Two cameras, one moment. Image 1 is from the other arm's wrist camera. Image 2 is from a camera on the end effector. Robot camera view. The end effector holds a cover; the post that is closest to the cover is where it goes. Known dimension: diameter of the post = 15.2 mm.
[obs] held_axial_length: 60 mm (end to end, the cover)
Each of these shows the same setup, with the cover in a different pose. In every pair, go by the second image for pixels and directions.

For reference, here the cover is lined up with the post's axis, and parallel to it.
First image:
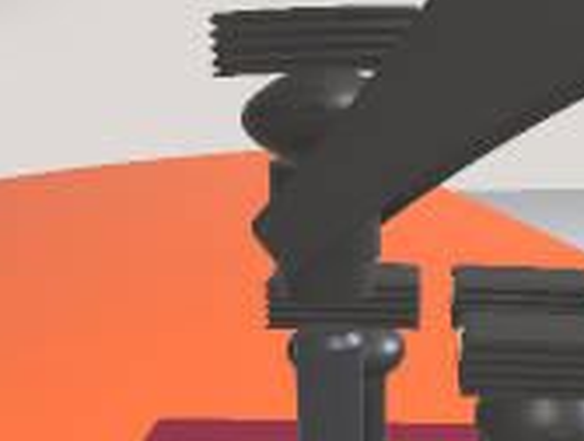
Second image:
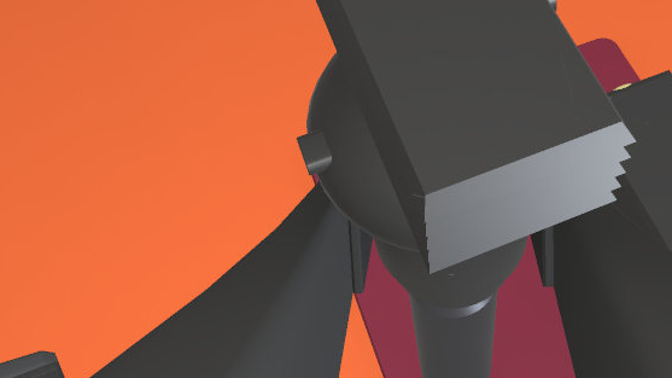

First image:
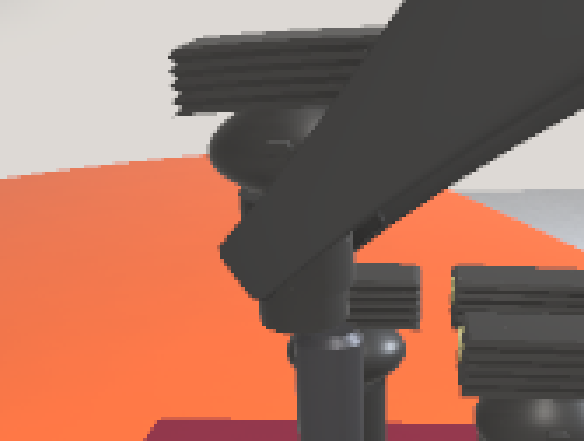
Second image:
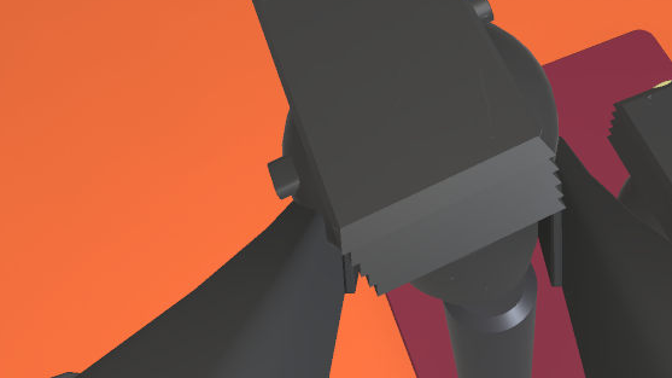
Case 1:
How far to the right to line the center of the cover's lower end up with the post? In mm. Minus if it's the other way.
+2

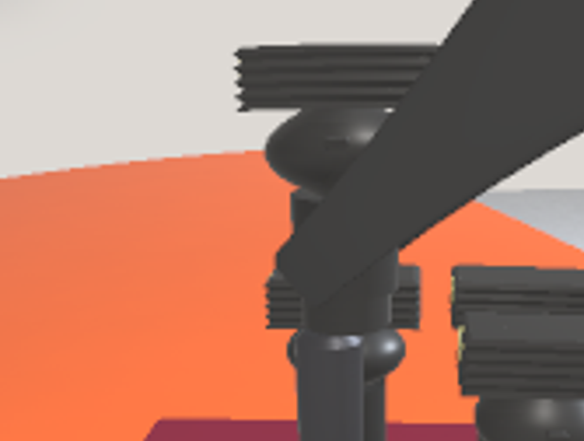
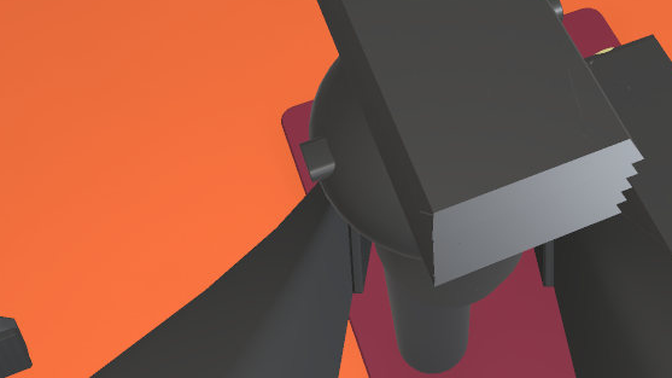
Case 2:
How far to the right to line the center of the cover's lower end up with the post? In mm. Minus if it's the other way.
-4

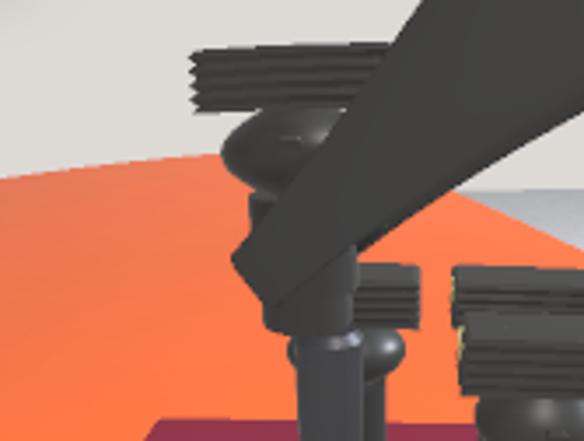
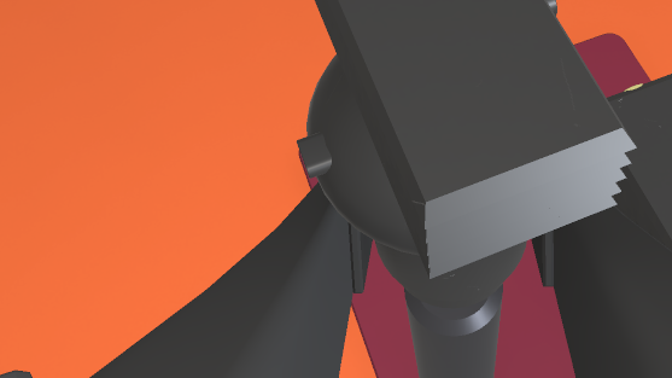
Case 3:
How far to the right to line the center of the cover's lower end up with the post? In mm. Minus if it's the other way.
0

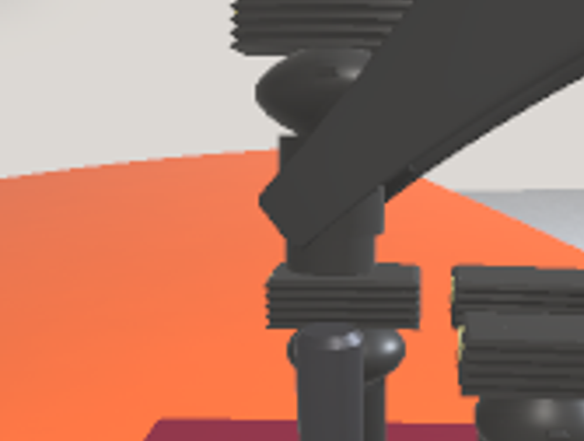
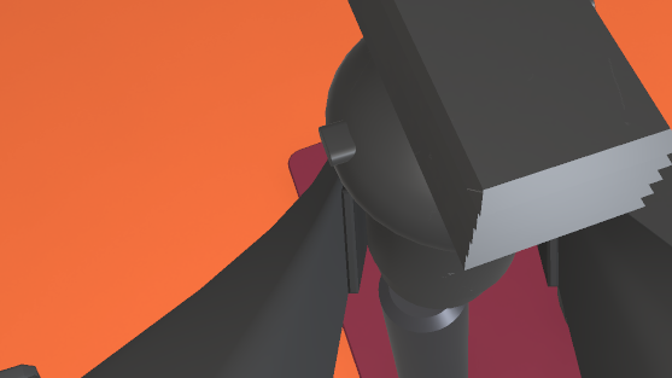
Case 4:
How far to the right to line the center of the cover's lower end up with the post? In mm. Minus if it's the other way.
-3
